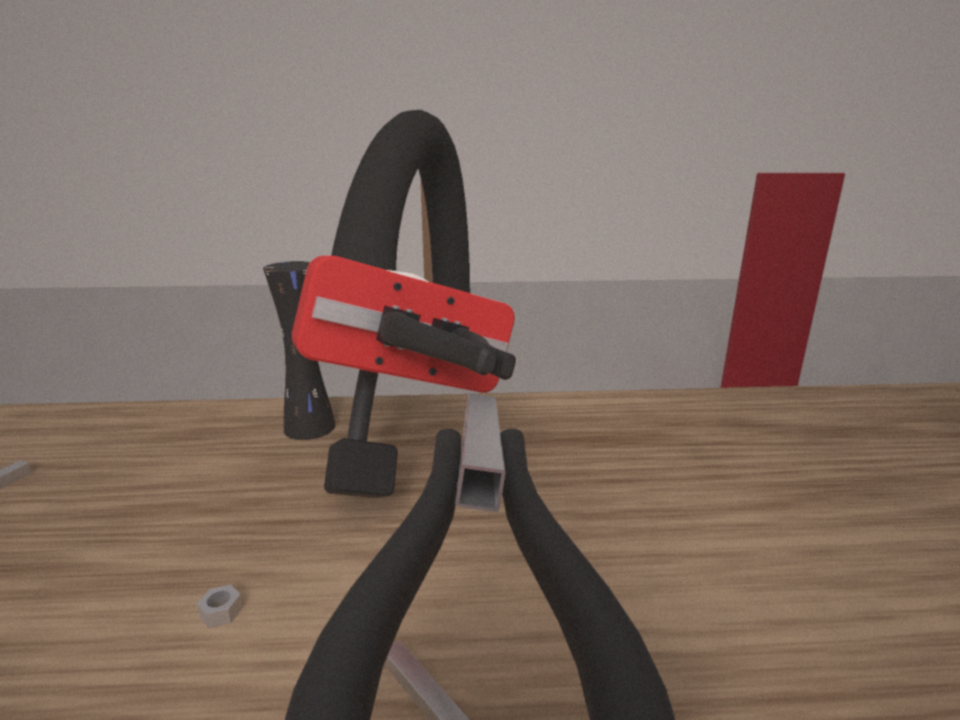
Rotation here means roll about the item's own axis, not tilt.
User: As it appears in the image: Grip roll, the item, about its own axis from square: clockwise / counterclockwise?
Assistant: clockwise
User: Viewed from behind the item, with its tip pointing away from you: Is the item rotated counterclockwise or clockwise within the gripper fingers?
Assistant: clockwise
